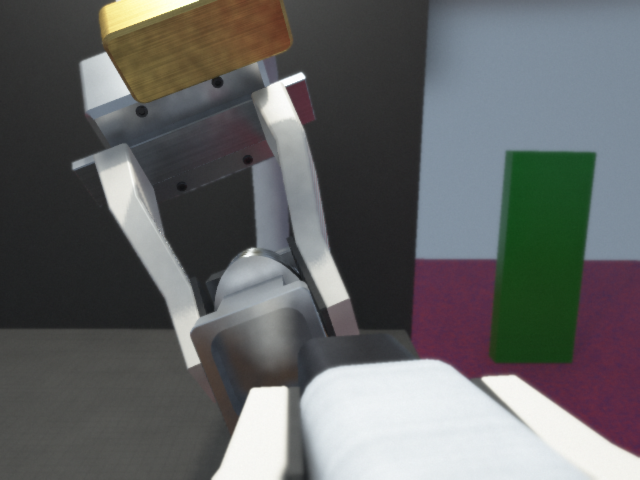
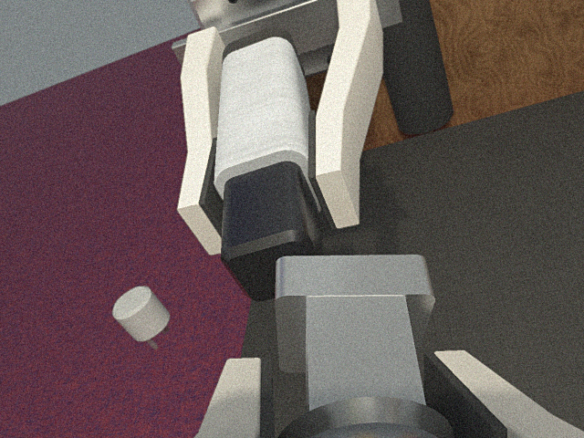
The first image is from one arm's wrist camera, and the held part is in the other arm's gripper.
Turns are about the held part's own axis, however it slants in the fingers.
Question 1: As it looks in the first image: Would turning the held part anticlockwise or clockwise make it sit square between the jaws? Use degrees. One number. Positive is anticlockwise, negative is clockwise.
2

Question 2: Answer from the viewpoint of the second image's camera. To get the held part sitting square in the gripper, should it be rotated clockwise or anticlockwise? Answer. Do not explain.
clockwise

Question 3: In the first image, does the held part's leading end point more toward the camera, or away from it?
toward
